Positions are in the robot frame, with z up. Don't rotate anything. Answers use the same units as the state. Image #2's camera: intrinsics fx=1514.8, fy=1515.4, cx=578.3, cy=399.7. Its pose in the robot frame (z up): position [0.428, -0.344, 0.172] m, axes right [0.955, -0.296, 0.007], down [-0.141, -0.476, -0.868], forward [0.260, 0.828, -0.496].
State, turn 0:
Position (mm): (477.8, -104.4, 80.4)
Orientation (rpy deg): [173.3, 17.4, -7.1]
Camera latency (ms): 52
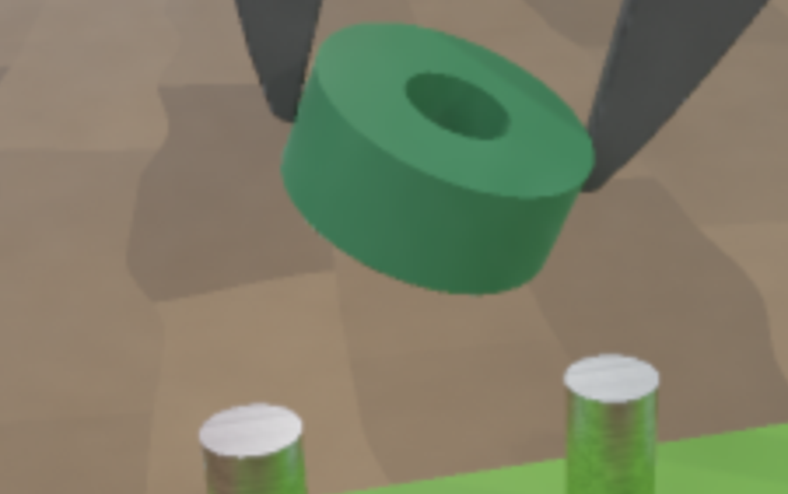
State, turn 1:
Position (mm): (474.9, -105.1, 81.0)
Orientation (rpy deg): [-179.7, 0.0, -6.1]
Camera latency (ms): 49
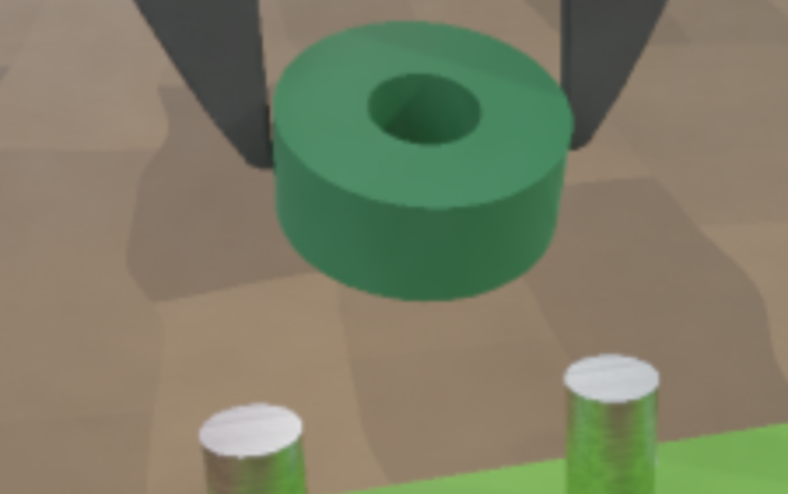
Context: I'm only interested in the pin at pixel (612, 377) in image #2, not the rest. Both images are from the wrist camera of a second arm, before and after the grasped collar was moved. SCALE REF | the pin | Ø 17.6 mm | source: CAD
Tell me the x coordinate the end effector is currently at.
474.9 mm

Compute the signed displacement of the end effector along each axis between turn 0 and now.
(-2.9, -0.7, 0.6)
